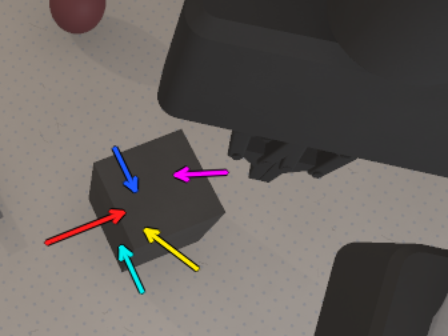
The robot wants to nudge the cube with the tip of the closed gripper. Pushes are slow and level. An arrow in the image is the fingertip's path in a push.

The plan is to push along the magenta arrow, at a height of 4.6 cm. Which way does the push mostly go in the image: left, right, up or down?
left

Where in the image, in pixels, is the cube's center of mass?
(149, 205)

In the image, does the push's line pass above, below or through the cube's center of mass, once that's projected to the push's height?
Above it

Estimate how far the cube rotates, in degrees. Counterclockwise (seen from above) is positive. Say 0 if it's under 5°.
28
